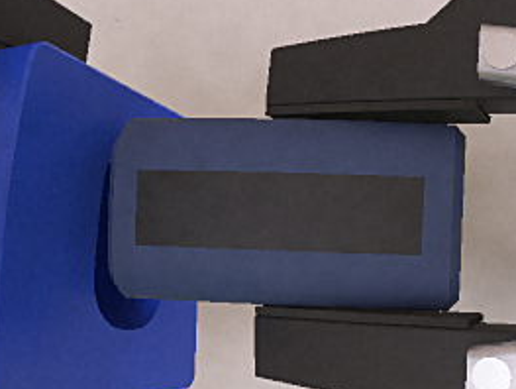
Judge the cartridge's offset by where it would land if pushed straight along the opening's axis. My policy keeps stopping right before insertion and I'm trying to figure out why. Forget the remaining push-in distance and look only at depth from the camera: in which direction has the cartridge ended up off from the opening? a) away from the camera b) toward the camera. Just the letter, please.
b

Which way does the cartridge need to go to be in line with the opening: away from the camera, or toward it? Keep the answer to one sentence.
It needs to go away from the camera.

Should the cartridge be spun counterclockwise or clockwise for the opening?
Clockwise

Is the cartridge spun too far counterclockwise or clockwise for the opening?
Counterclockwise

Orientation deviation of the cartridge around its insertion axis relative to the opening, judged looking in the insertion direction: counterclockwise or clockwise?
counterclockwise

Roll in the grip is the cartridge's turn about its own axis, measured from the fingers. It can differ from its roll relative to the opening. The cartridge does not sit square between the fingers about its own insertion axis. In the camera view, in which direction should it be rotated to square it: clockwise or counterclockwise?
Clockwise

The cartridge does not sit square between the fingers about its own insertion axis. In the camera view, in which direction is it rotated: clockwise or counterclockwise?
Counterclockwise

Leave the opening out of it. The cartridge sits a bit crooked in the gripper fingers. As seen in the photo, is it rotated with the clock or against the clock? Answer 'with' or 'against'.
against

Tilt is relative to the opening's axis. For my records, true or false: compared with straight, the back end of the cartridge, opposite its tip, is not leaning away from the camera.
False

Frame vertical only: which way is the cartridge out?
Toward the top

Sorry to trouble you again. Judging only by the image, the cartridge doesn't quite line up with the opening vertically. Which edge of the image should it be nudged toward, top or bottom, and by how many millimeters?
Bottom, 4.2 mm

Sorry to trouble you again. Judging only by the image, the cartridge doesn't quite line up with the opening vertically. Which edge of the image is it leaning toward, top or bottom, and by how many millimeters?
Top, 4.2 mm
